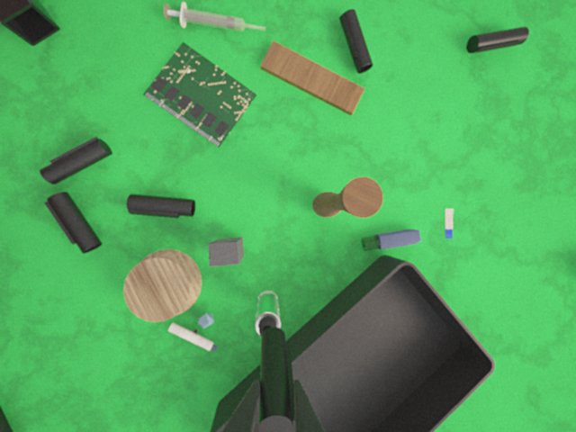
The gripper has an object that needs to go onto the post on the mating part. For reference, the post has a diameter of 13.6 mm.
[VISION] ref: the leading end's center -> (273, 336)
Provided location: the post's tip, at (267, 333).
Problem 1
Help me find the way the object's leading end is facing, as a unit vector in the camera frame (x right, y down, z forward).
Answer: [-0.07, -0.33, 0.94]
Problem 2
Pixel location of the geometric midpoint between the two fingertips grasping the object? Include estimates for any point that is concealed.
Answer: (277, 383)
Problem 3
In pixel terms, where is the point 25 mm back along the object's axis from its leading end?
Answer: (274, 370)
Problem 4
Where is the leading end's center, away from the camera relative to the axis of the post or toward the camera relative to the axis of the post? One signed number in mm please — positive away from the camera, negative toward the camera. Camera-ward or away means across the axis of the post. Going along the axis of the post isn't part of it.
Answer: 0.5
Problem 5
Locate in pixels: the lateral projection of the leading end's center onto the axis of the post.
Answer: (267, 335)
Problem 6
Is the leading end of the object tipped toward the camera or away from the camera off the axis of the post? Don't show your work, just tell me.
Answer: Toward
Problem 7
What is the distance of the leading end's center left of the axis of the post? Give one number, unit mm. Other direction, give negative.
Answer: -3.9
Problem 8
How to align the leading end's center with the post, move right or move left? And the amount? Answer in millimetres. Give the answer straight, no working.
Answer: 3.9 mm left
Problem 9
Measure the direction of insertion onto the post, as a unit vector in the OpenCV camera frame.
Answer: [-0.07, 0.03, 1.00]
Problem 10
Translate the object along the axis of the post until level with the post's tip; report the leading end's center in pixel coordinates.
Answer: (273, 334)
